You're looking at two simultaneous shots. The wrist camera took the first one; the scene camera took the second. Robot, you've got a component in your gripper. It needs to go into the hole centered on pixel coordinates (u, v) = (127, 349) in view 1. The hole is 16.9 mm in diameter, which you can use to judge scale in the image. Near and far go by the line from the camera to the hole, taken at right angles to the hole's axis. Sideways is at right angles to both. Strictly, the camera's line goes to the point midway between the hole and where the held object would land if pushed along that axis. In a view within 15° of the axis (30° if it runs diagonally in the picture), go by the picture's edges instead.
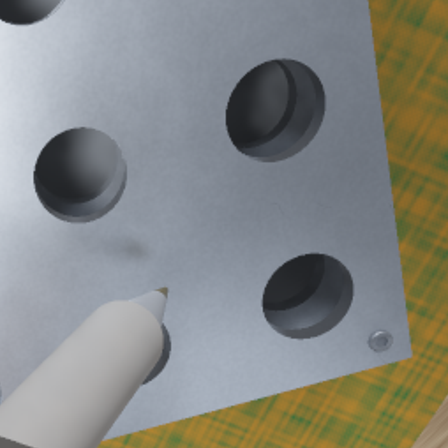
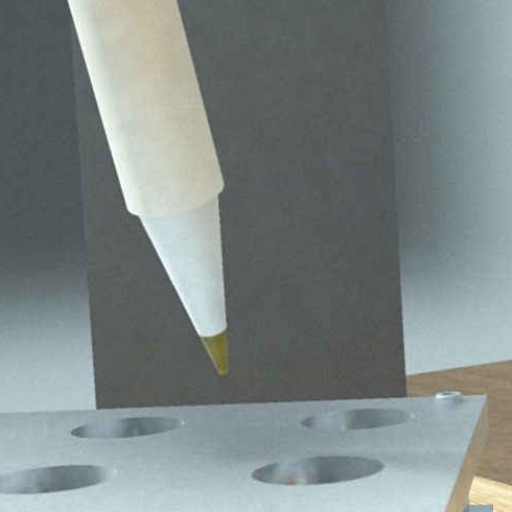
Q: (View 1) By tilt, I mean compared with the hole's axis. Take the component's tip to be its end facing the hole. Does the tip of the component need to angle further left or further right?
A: Further left

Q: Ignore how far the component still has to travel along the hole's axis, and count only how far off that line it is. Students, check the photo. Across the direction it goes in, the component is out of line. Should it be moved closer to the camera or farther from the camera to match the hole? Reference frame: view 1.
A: Farther

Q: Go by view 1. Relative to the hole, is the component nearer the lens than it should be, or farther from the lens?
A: Nearer

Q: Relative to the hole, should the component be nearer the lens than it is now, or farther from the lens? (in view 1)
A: Farther

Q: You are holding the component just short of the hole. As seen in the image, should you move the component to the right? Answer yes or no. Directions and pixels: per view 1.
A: No
